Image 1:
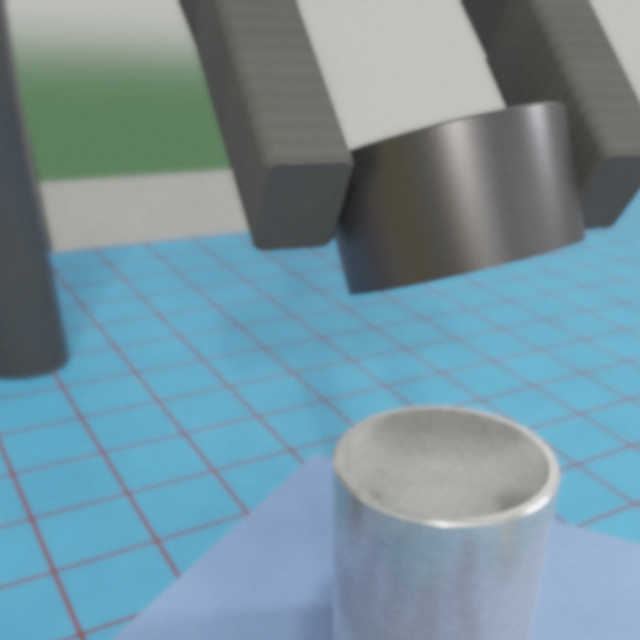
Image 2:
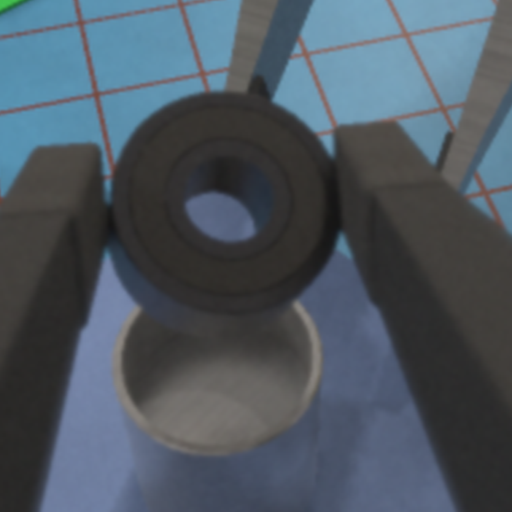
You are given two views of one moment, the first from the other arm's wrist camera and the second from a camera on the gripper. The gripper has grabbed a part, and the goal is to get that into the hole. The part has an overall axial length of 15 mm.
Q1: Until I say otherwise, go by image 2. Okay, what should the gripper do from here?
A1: Swing the part's back end 8.5° left and 20.3° to the far side, pivoting on its lower end. Shift the part 1.3 mm left and 2.6 mm to the near side. Then guide it straight in.
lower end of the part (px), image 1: (465, 265)
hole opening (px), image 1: (446, 457)
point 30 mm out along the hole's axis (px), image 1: (465, 254)
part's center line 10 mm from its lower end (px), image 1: (447, 180)
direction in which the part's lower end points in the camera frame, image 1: [0.22, 0.92, 0.32]
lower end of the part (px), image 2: (214, 231)
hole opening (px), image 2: (217, 355)
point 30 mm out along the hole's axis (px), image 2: (206, 245)
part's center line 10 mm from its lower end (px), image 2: (224, 209)
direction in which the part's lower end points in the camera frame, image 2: [-0.16, 0.33, 0.93]
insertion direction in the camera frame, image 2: [0.02, 0.63, 0.78]
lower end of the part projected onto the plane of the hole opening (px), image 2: (223, 340)
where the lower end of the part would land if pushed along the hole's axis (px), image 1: (447, 467)
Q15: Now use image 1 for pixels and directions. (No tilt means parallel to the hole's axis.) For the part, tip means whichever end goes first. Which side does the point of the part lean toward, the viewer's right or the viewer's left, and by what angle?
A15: The viewer's right, 17.3°
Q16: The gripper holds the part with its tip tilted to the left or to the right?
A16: The tip is tilted to the right.
